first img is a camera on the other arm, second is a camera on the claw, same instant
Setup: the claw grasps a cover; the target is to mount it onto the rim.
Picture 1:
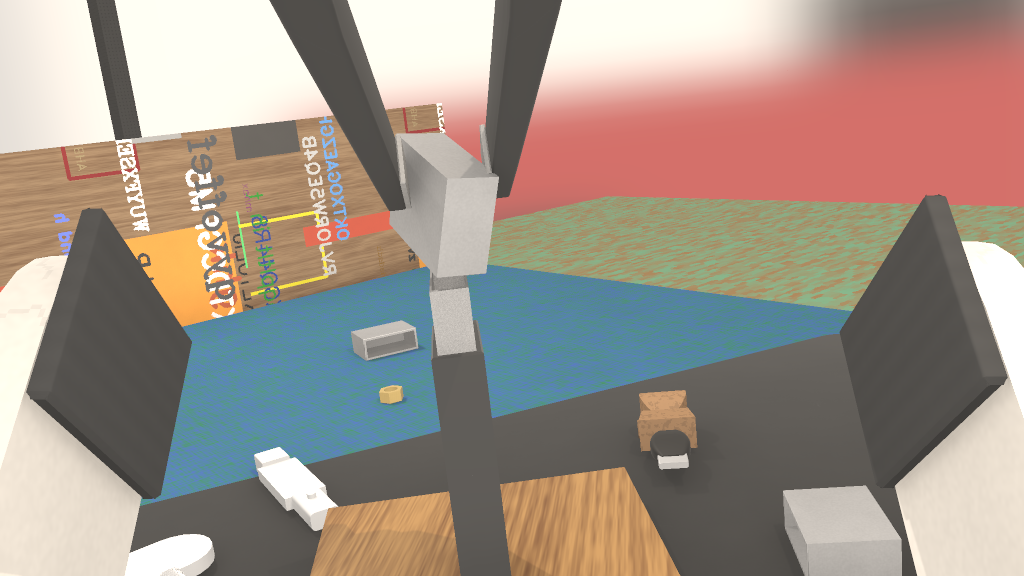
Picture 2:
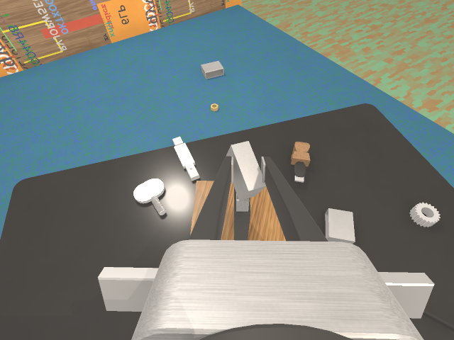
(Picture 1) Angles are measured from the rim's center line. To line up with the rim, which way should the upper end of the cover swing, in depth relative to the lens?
Away from the lens

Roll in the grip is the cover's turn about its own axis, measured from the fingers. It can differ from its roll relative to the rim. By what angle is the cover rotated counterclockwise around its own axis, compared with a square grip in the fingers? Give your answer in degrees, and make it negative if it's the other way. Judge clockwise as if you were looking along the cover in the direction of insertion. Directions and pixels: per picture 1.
21

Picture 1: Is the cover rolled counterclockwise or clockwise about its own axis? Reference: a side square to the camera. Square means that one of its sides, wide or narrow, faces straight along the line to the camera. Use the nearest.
counterclockwise

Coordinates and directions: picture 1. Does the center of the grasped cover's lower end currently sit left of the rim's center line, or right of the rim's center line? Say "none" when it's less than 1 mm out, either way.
left

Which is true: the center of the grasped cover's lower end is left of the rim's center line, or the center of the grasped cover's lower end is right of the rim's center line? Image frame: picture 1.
left

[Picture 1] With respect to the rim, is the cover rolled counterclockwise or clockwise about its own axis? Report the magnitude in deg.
counterclockwise, 22°

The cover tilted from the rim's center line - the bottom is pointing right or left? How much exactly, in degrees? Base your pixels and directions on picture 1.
left, 12°
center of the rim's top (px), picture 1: (448, 277)
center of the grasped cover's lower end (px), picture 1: (435, 248)
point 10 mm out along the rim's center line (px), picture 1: (444, 245)
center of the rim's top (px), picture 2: (242, 184)
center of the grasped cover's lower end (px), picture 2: (239, 177)
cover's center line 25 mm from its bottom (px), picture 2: (246, 167)
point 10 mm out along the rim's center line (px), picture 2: (242, 178)
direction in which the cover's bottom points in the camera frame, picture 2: [-0.19, 0.36, 0.91]
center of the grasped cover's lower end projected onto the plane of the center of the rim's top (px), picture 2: (239, 183)
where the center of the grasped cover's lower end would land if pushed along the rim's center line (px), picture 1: (439, 278)

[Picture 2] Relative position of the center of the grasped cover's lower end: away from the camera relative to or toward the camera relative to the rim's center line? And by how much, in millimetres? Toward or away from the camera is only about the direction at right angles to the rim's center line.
away, 0.6 mm
